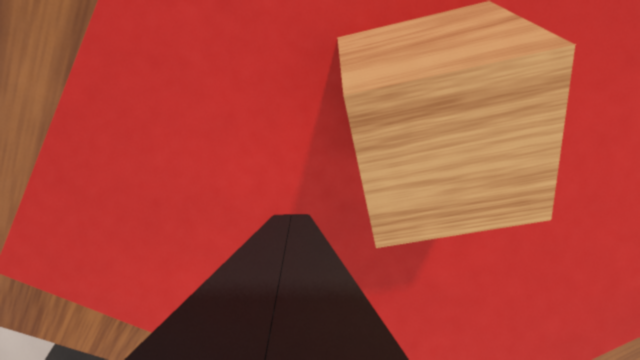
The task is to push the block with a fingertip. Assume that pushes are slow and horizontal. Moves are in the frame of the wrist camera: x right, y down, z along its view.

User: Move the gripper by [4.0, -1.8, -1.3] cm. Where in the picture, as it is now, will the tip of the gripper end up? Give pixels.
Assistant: [457, 148]

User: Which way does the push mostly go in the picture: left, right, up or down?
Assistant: right

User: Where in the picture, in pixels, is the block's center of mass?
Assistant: [434, 120]

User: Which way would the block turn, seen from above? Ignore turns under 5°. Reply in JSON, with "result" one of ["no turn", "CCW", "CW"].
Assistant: {"result": "no turn"}

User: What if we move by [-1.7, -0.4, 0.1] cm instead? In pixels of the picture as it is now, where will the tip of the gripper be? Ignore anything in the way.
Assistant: [229, 205]

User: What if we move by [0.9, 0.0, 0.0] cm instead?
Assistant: [326, 219]

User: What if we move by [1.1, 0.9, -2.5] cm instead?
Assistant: [336, 277]

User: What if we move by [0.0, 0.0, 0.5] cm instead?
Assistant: [293, 217]

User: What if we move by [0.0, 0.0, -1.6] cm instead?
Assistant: [287, 226]

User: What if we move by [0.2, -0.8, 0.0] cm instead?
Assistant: [300, 188]

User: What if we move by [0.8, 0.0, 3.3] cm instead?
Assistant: [322, 209]
